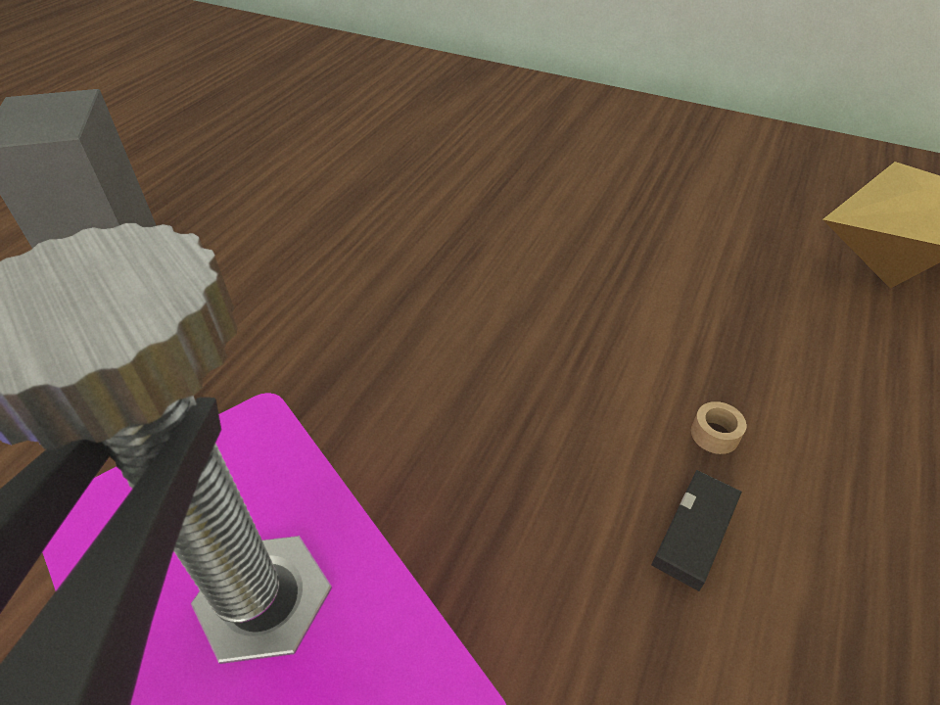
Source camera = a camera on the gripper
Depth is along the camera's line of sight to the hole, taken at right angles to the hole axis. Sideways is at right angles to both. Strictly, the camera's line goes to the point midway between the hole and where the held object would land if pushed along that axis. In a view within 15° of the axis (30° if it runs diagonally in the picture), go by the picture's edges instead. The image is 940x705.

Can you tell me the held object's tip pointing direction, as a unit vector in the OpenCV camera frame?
[0.05, 0.73, 0.68]
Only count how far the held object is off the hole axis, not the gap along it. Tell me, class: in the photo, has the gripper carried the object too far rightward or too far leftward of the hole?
It has carried it too far leftward.
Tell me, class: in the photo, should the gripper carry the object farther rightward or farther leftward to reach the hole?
It should carry it farther rightward.
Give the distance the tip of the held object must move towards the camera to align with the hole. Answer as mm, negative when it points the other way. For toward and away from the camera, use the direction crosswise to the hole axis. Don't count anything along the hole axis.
-3.0
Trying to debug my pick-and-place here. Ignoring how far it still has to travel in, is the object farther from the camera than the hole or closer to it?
Closer
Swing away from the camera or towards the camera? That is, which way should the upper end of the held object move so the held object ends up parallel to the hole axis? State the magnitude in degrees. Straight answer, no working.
towards, 5 degrees
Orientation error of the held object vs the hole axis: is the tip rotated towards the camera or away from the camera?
towards
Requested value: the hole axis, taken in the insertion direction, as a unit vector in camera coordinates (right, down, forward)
[0.01, 0.69, 0.72]
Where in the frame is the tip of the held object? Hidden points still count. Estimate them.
x=246, y=590
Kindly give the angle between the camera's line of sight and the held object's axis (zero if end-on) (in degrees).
33 degrees
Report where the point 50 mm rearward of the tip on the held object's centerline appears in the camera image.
x=170, y=456
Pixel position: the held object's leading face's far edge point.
x=233, y=568
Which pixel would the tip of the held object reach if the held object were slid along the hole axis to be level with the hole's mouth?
x=257, y=609
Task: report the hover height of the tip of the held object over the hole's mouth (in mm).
11.1 mm
